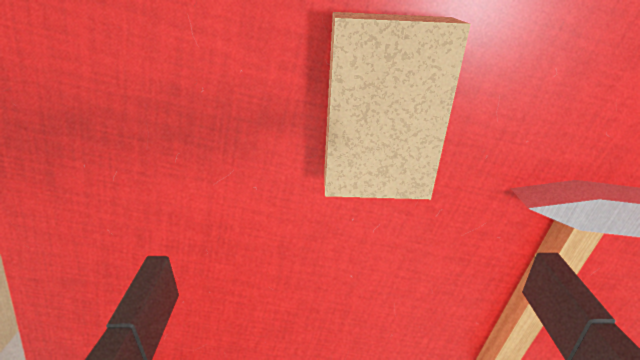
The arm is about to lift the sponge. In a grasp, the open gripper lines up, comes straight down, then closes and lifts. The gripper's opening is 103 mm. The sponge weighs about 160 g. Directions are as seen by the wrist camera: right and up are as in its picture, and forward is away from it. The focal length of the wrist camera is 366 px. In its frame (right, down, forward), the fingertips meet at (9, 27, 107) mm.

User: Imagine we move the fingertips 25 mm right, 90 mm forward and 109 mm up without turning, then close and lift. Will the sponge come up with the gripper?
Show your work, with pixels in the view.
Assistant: Open fingertips: (288, 28) and (480, 27)
Their height above the table: 13 mm
Way in: clear.
The fingers overlap it by 16 mm from their tips.
Width at the pads: 66 mm
Once gripped, the pads press on it head-on.
Weight: about 160 g
Center of mass: (384, 111), 48 mm horizontally from the middle of where it's gripped
The pads can hold that.
Answer: Yes.
